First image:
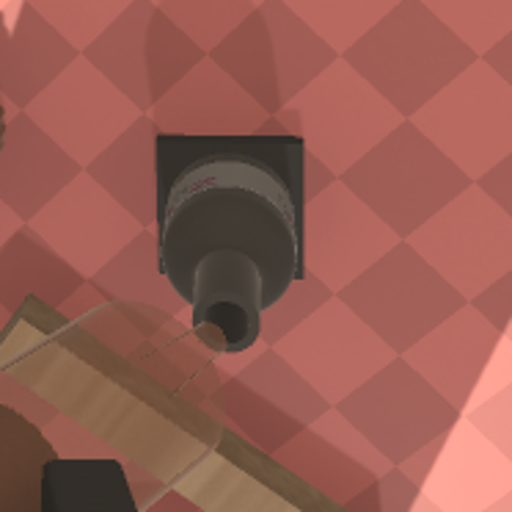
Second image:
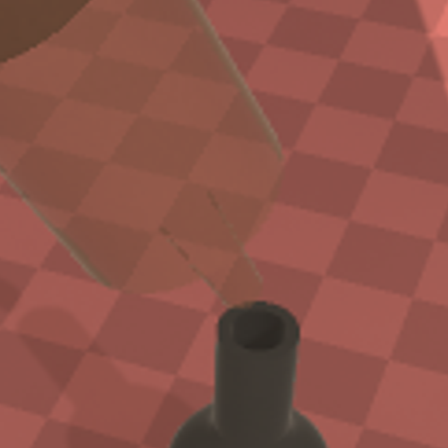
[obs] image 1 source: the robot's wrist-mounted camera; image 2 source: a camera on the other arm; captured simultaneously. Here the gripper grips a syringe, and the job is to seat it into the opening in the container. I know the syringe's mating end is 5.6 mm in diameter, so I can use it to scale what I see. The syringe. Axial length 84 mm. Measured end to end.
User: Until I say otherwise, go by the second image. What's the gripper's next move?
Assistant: Tilt the syringe's rear end 24° right and 12° away from the camera, pivoting on its tip. Shift the syringe 2 mm right. Then guide it straight in.
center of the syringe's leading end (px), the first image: (210, 339)
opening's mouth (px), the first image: (226, 322)
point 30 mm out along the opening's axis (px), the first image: (222, 445)
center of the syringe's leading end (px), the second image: (242, 290)
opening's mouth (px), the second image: (258, 330)
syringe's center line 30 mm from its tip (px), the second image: (100, 92)
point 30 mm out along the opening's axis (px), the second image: (275, 82)
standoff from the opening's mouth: 6 mm
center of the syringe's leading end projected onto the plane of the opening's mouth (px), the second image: (240, 332)
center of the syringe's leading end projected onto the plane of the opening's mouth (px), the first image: (211, 318)
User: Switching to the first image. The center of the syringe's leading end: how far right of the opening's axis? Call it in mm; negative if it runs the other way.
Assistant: -2
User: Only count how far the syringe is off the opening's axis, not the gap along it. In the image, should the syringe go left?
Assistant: No
